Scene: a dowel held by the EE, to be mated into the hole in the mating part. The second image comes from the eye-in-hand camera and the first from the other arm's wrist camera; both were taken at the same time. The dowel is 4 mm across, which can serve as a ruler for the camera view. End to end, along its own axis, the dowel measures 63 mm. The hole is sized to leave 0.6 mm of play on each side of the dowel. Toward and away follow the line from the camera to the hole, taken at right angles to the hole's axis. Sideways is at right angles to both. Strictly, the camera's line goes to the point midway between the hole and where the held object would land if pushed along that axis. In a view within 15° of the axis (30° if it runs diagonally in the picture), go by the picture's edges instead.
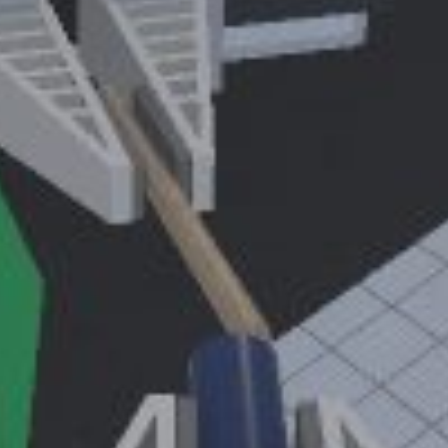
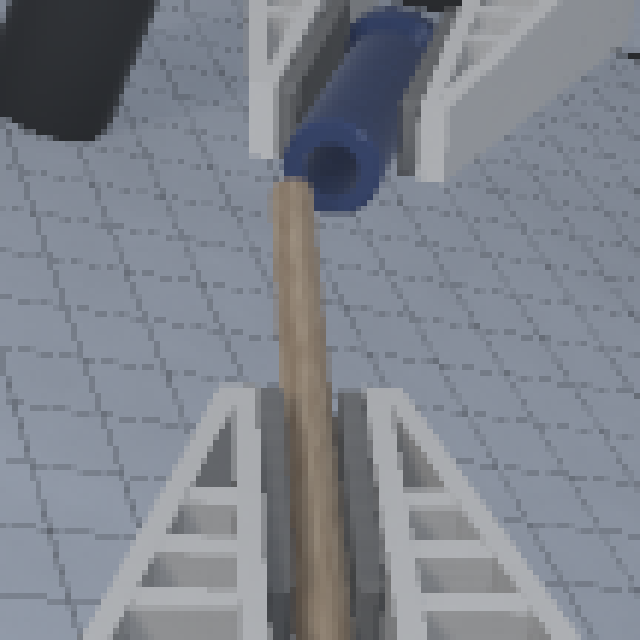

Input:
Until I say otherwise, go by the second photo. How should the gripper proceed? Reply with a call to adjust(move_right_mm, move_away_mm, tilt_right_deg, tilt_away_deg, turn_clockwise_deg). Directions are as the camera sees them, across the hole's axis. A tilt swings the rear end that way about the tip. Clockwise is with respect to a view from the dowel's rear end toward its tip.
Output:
adjust(1.9, -2.3, -17, -2, 0)
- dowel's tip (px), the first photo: [254, 340]
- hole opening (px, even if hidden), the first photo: [233, 362]
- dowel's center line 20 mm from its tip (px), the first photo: [198, 249]
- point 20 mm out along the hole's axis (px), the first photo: [222, 240]
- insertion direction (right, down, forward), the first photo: [0.03, 0.68, -0.73]
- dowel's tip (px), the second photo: [291, 196]
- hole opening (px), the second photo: [331, 169]
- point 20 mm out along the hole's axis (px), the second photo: [285, 249]
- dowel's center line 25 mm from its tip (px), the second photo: [302, 354]
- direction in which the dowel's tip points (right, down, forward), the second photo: [0.00, -0.55, 0.84]
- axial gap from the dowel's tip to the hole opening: 4.7 mm
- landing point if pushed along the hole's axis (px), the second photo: [302, 179]
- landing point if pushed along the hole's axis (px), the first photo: [257, 371]
